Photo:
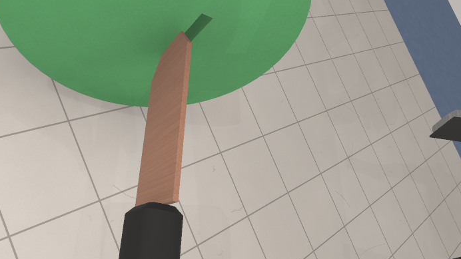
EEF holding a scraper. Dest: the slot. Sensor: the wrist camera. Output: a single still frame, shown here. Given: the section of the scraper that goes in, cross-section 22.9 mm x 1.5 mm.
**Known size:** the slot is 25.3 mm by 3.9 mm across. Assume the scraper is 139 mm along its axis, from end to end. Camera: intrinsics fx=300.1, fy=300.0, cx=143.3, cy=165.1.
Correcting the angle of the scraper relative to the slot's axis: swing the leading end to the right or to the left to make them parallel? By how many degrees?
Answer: 4.3° left
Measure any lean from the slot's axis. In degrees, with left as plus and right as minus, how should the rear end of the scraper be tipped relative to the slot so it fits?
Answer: -4.3°
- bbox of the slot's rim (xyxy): [158, 13, 213, 65]
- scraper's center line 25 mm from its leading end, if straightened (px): (170, 114)
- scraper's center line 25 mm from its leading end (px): (164, 112)
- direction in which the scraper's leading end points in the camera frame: [0.12, -0.94, 0.32]
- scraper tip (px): (171, 43)
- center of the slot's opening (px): (183, 42)
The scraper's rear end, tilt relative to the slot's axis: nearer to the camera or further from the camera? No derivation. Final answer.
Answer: nearer
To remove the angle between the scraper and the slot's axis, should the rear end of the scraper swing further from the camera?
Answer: yes
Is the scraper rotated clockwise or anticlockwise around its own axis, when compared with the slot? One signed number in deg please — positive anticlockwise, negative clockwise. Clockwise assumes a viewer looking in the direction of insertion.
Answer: 1.5
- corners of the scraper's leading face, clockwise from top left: (181, 30), (183, 31), (163, 55), (161, 54)
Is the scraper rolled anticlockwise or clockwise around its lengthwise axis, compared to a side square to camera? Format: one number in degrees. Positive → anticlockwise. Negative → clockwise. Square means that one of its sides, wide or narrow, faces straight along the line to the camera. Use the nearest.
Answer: -25.0
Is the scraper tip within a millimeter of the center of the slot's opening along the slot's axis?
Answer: yes
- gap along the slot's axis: 0.2 mm
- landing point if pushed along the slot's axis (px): (171, 43)
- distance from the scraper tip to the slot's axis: 3.5 mm
